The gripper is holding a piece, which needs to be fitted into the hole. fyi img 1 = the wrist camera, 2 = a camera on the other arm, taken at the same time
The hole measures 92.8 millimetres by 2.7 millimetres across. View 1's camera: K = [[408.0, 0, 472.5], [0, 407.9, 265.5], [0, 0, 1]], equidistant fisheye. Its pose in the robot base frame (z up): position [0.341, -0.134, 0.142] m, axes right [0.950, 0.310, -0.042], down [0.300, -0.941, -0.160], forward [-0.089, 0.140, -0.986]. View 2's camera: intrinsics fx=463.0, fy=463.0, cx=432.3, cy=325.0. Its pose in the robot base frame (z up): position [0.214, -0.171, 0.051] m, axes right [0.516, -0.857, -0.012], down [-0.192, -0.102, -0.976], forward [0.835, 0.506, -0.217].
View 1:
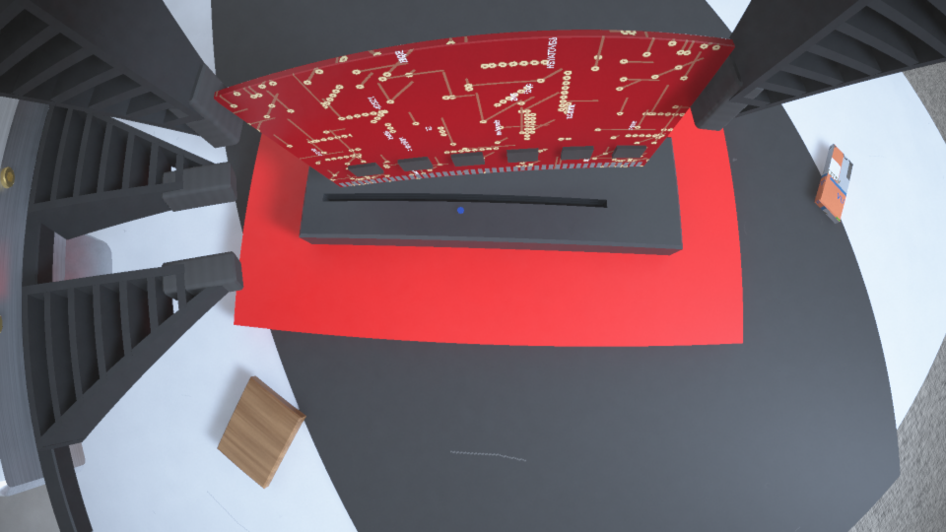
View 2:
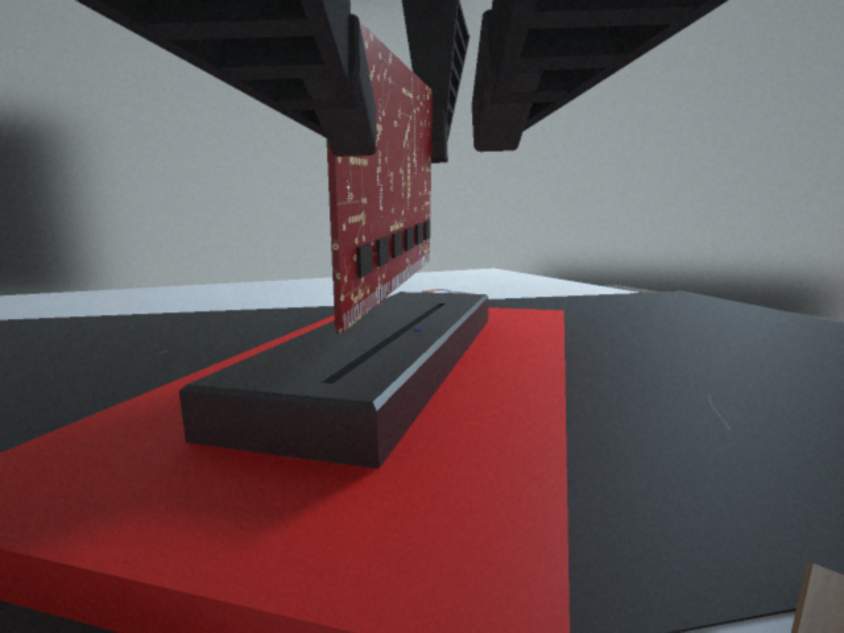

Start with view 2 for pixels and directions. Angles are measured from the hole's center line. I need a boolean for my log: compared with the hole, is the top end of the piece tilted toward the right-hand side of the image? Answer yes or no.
yes
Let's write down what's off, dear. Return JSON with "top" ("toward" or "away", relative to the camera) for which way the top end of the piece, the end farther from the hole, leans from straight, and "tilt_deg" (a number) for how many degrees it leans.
{"top": "toward", "tilt_deg": 5.1}
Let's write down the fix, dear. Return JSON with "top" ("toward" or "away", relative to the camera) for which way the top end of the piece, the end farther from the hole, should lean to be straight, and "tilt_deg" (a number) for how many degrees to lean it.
{"top": "away", "tilt_deg": 5.1}
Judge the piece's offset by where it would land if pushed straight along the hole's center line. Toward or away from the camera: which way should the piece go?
Toward the camera
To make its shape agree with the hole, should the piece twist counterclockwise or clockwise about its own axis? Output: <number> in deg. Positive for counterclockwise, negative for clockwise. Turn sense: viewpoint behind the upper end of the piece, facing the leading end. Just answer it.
-4.2
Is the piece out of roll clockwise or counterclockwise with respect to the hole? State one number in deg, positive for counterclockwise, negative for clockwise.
4.2
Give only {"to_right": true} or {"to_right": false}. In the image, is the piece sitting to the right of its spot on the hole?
{"to_right": false}
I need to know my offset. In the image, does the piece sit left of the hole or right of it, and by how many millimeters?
Left of it, 2 mm
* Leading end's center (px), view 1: [488, 170]
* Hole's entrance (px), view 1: [461, 197]
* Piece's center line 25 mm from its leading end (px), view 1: [479, 134]
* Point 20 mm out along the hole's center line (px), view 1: [456, 173]
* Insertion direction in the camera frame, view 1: [0.04, 0.16, 0.99]
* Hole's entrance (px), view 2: [403, 330]
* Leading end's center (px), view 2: [396, 286]
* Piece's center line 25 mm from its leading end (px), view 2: [396, 201]
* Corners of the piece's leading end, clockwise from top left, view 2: [339, 330], [424, 262], [428, 263], [346, 330]
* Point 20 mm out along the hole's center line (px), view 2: [402, 259]
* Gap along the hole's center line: 11 mm
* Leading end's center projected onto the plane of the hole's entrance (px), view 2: [397, 323]
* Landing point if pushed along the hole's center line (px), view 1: [488, 184]
